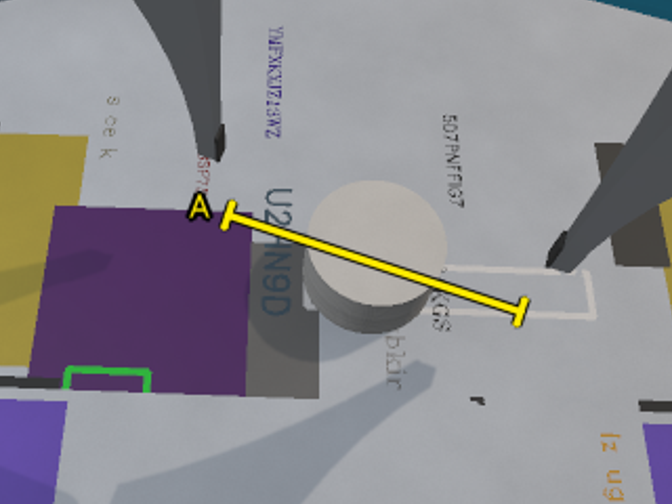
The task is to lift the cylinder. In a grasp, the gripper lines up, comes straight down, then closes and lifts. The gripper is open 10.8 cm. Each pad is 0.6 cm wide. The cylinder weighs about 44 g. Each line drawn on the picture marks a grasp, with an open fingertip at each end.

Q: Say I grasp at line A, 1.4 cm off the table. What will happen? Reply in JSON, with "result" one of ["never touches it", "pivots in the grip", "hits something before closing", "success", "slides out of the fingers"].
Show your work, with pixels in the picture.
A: Open fingertips: [228, 215] and [520, 311]
Way in: clear.
The fingers overlap it by 1.3 cm from their tips.
Width at the pads: 4.7 cm
Once gripped, the pads press on it head-on.
Weight: about 44 g
Center of mass: [372, 257], 0.2 cm horizontally from the middle of where it's gripped
The pads can hold that.
Answer: {"result": "success"}
